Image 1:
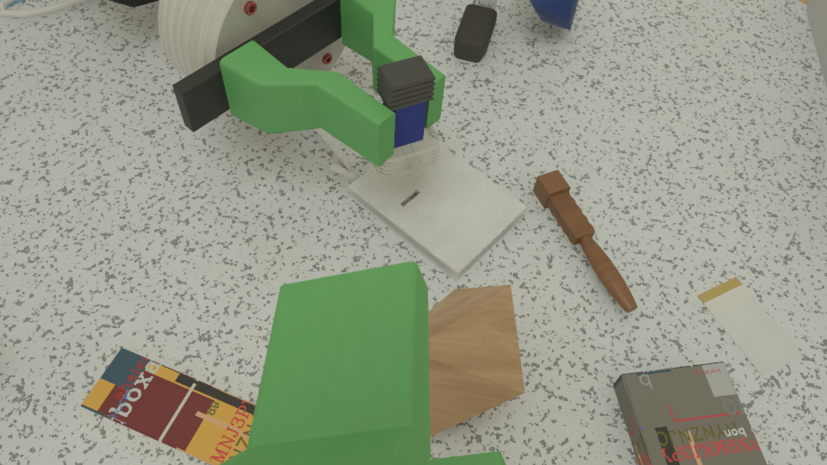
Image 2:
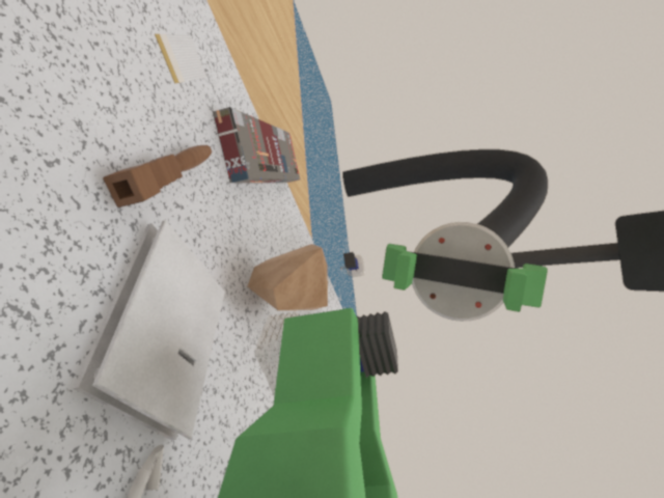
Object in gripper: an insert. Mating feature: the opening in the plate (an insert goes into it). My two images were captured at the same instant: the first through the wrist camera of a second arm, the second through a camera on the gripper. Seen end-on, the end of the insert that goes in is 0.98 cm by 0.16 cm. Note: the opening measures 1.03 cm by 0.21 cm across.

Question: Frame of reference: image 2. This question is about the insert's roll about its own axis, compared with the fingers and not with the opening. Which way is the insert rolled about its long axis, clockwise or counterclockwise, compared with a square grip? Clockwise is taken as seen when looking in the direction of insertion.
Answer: Clockwise
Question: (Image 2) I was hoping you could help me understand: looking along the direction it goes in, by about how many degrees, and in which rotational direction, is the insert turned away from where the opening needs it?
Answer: 24° clockwise
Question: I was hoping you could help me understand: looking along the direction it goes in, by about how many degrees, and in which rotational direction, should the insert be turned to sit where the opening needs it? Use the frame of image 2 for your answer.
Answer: 24° counterclockwise
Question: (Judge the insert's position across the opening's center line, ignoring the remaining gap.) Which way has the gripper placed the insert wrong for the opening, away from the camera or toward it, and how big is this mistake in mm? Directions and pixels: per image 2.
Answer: Away from the camera, 3 mm.
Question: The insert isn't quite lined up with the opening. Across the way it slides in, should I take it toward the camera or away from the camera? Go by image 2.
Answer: toward
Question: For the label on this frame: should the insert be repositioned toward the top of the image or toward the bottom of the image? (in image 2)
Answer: Top
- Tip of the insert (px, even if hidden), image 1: [400, 161]
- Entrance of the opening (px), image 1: [410, 197]
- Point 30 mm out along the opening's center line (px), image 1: [414, 151]
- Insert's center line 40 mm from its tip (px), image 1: [405, 86]
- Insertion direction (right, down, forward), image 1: [-0.06, 0.56, 0.83]
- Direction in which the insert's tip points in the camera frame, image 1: [-0.06, 0.56, 0.83]
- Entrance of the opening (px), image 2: [187, 357]
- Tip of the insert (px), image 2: [258, 360]
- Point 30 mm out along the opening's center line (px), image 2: [265, 346]
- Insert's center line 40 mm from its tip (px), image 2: [371, 344]
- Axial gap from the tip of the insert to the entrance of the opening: 26 mm
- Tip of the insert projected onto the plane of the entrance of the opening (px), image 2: [193, 369]
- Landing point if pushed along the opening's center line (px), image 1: [398, 201]
